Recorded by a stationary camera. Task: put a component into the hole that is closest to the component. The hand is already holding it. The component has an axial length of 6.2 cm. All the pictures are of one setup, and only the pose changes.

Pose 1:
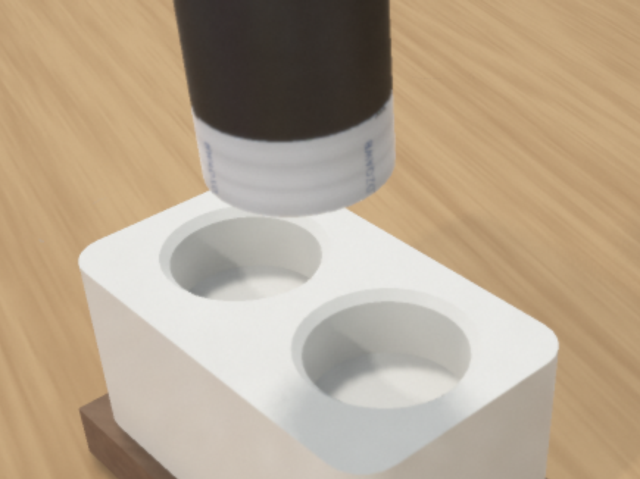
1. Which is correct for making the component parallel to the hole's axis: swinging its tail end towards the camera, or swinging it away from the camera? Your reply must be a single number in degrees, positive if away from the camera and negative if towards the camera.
2
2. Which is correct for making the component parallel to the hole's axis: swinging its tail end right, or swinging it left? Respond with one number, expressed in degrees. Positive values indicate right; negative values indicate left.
1
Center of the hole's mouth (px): (386, 344)

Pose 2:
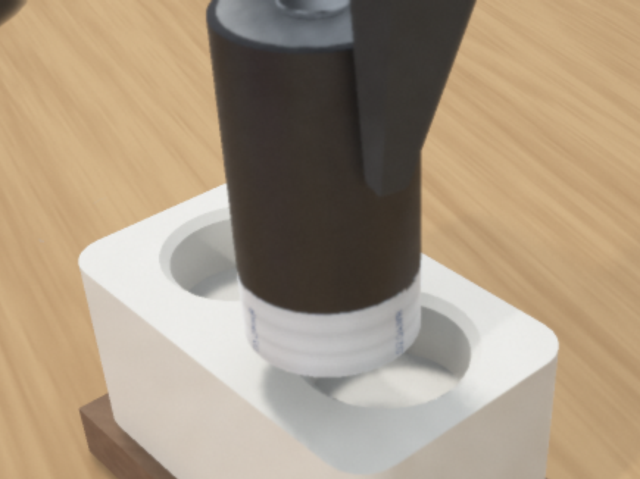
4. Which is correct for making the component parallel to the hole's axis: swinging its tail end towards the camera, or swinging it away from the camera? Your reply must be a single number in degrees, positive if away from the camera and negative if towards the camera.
0
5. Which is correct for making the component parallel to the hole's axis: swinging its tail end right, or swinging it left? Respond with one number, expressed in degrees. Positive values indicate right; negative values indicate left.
0
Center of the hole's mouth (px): (386, 344)
